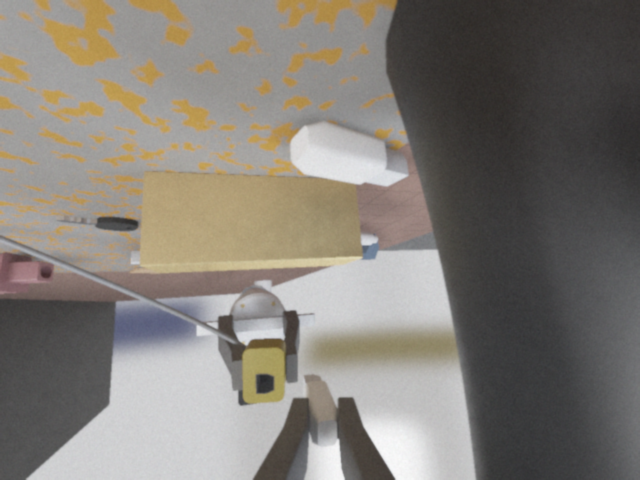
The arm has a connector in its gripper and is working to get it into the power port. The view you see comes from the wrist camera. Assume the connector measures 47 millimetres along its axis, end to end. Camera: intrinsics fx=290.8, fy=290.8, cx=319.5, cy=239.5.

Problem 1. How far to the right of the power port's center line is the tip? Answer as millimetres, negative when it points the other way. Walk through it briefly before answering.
Tip at (311,383), power port at (265,383)
Gap along the axis ≈ 18.2 mm
Pushed straight in, it lands at (310,370)
Its miss has a component of 44.5 px to the right
Scale that way ≈ 1.44 px/mm
Offset = 44.5 / 1.44 = 30.9 mm
Final answer: 30.9

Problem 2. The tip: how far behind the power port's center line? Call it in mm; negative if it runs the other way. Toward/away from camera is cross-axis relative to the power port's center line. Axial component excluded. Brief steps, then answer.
Tip at (311,383), power port at (265,383)
Gap along the axis ≈ 18.2 mm
Pushed straight in, it lands at (310,370)
Its miss has a component of 15.1 px toward the viewer
Scale that way ≈ 1.43 px/mm
Offset = 15.1 / 1.43 = 10.6 mm
Final answer: -10.6

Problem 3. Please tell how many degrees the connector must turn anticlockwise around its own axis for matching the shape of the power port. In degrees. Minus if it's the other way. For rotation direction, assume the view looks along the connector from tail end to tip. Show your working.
Across its tip, its midline runs from (303,384) to (320,382)
Matched to the power port, that would run from (303,384) to (320,382)
So it's rolled about 0°
Final answer: 0

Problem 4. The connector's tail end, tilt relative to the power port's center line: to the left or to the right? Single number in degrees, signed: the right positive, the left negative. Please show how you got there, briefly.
Tip at (311,383)
30 mm back along its center line: (320,411)
If it were straight, that would be at (314,412)
The difference has a component of 6.3 px to the right
At about 1.86 px/mm, that's 6.3 / 1.86 = 3.4 mm
Its tail end leans asin(3.4 / 30) = 7° that way, so its tip points to the left
Final answer: 7
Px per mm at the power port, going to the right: 1.5
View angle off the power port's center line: 28°
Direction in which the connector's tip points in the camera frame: [-0.18, -0.02, 0.98]
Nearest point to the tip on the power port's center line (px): (261,398)
